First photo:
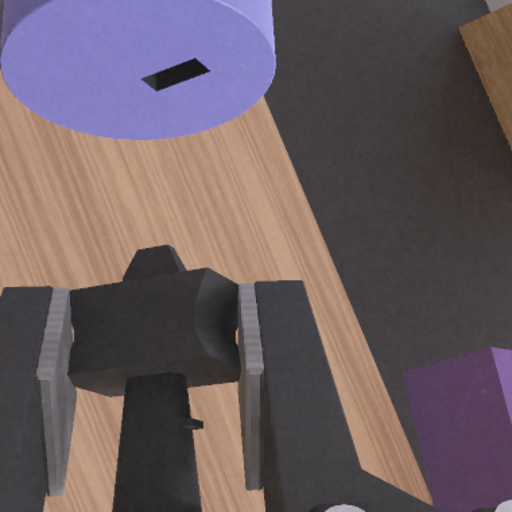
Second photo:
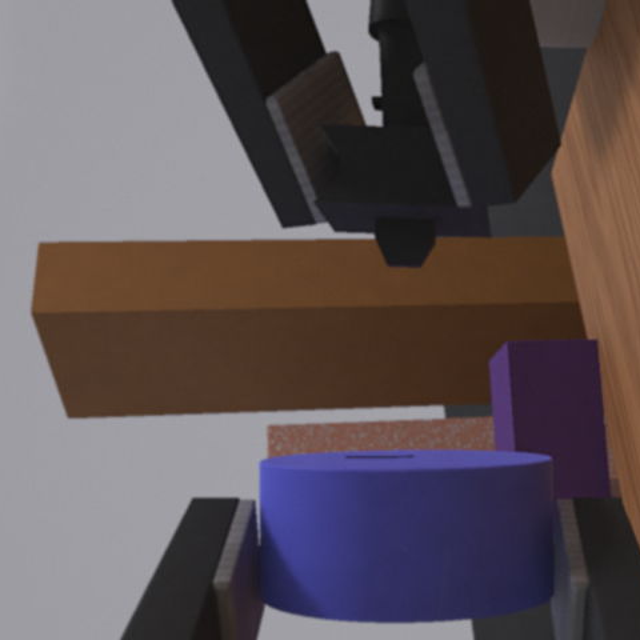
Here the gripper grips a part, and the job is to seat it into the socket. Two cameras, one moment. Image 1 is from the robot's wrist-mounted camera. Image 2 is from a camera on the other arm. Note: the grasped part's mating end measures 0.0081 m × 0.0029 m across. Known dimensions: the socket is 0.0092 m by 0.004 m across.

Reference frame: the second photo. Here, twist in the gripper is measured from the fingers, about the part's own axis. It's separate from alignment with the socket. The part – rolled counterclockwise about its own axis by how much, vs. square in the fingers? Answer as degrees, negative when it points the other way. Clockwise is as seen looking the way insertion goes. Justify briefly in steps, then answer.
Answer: Across its tip, its midline runs from (387, 265) to (420, 266)
Square in the fingers, that would run from (389, 267) to (417, 265)
So it's rolled about 27° counterclockwise
=> 27

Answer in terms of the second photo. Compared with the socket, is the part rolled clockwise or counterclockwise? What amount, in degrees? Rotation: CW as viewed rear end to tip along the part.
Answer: 6° clockwise

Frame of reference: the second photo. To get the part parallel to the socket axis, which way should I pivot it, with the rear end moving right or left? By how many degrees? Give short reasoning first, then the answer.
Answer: Tip at (403, 266)
30 mm back along its center line: (416, 52)
If it were straight, that would be at (401, 44)
The difference has a component of 15.1 px right
At about 7.33 px/mm, that's 15.1 / 7.33 = 2.1 mm
Its rear end leans asin(2.1 / 30) = 4° that way, so its tip points left
=> 4° left

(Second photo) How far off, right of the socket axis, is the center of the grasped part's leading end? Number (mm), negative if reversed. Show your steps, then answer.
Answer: Tip at (403, 266), socket at (379, 456)
Gap along the axis ≈ 25.7 mm
Pushed straight in, it lands at (405, 456)
Its miss has a component of 26.0 px right
Scale that way ≈ 7.43 px/mm
Offset = 26.0 / 7.43 = 3.5 mm
=> 3.5

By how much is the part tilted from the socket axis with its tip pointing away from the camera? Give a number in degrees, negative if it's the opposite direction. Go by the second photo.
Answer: -6
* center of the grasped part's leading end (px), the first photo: (155, 248)
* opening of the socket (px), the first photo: (175, 75)
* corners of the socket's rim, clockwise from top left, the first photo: (140, 78), (195, 57), (211, 71), (156, 91)
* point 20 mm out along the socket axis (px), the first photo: (177, 202)
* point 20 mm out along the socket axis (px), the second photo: (378, 308)
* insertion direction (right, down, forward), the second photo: [0.01, 1.00, 0.00]
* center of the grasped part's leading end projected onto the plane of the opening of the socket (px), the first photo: (155, 82)
